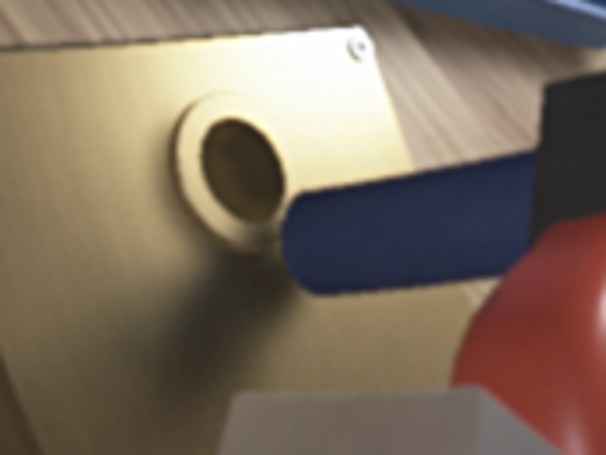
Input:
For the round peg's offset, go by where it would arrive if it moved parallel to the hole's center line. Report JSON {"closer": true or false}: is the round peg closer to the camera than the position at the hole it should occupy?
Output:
{"closer": false}

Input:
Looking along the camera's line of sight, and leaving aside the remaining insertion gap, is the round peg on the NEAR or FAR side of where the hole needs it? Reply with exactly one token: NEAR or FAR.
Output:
FAR

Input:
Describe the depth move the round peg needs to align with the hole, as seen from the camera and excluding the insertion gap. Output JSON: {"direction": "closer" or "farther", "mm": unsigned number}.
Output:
{"direction": "closer", "mm": 4.2}

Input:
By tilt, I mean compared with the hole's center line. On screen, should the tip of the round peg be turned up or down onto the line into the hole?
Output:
down

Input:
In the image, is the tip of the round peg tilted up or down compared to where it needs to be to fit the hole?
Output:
up

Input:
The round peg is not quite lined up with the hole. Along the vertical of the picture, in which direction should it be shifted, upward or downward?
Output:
Upward

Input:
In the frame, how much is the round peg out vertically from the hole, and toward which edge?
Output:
14.1 mm, toward the bottom edge

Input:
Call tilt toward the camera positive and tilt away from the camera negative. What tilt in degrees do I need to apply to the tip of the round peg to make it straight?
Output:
-8.5°

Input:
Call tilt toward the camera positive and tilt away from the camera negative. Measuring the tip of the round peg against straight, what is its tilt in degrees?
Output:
+8.5°
